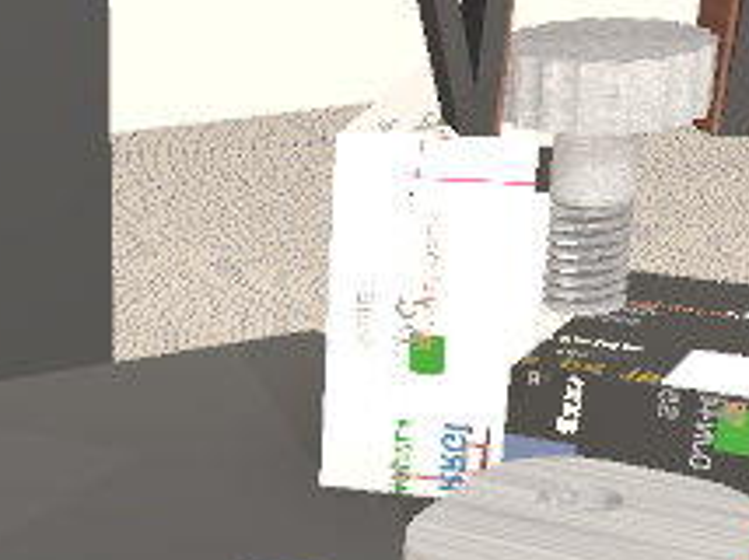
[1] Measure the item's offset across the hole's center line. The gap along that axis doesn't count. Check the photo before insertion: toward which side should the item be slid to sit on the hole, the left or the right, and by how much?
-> The right, 2.7 mm
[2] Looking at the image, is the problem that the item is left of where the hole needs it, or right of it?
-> It's left of it.
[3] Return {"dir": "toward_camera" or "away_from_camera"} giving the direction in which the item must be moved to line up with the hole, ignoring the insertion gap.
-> {"dir": "toward_camera"}
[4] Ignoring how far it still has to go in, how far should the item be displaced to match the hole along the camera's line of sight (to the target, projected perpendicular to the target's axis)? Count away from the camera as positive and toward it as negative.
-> -7.8 mm
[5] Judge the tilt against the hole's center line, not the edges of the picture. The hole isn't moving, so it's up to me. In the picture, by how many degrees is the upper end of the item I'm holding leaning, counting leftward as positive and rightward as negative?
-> 2°
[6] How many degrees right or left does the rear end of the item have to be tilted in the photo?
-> 2° right.
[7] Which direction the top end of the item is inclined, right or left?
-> It is inclined to the left.
